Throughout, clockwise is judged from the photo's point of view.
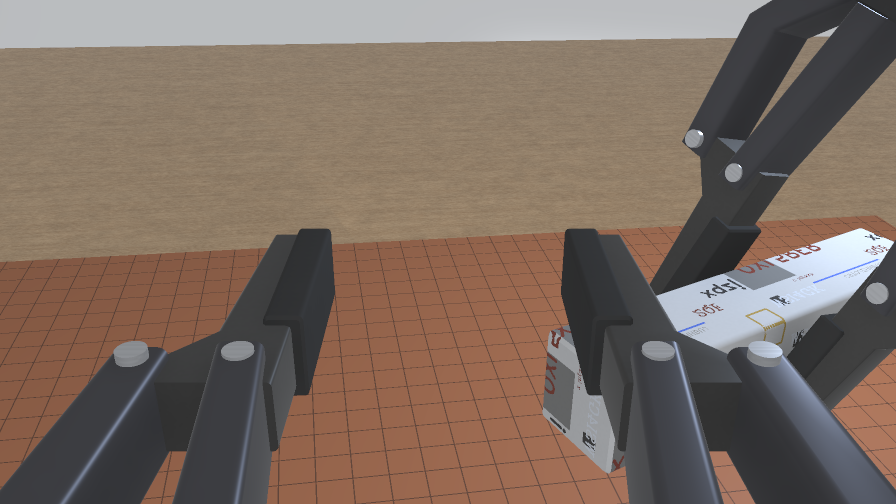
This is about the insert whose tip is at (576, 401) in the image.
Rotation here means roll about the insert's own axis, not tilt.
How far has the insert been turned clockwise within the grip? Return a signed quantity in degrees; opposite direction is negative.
-17
